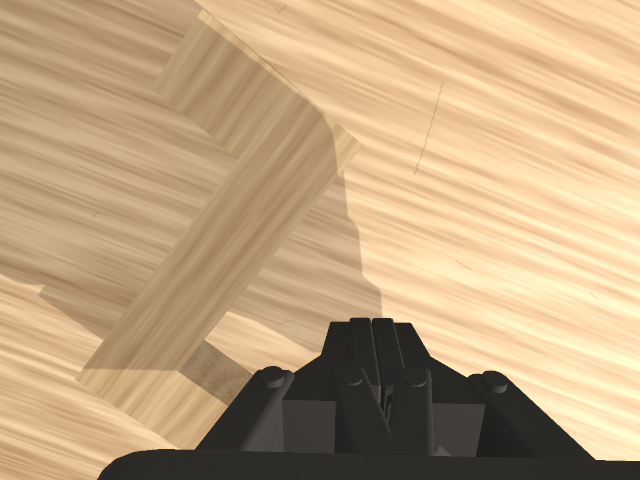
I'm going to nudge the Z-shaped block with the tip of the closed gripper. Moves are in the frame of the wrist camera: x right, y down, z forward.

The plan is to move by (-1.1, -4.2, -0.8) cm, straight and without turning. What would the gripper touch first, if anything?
The Z-shaped block
